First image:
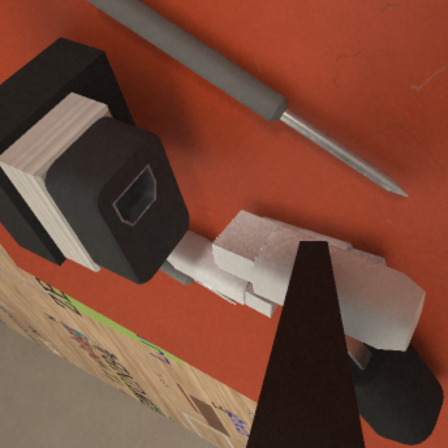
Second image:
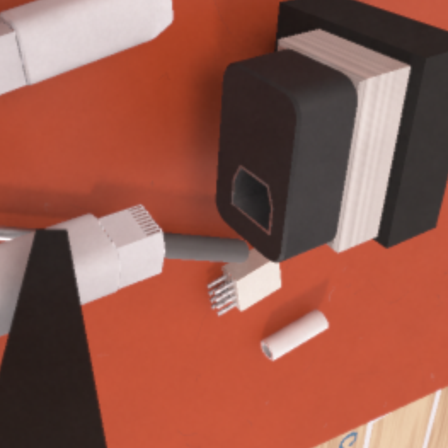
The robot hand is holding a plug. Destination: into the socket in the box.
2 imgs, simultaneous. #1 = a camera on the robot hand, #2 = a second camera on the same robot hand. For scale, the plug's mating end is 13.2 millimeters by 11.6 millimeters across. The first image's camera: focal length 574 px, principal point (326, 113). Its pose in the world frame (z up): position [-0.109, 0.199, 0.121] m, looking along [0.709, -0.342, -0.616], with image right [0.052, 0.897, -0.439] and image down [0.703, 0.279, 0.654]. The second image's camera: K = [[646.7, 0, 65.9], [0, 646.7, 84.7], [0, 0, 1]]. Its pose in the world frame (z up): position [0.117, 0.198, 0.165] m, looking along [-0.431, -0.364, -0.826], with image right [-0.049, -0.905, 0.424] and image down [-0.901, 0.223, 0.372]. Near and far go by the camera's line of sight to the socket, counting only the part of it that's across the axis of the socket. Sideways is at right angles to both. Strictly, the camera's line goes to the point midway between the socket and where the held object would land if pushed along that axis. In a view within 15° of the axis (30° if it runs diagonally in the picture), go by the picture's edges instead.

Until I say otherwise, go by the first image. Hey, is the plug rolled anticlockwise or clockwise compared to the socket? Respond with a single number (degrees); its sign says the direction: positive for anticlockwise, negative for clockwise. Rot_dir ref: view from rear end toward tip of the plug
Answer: -11
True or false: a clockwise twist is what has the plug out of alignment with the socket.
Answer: True
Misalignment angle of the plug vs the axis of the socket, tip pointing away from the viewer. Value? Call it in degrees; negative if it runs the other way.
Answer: 0
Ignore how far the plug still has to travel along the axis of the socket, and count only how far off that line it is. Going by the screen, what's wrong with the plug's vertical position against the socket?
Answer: It's low
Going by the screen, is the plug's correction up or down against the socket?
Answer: The correction is up on the screen.
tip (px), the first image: (228, 241)
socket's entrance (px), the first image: (138, 198)
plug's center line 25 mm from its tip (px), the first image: (313, 277)
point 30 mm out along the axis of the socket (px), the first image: (227, 235)
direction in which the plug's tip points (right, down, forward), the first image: [-0.90, -0.28, 0.34]
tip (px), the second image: (149, 235)
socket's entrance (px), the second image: (252, 197)
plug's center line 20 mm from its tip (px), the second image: (72, 262)
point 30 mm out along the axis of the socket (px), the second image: (150, 233)
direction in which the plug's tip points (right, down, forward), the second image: [0.90, -0.22, 0.36]
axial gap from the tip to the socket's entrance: 3.07 cm
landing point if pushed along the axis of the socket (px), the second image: (255, 197)
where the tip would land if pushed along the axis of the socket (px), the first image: (136, 202)
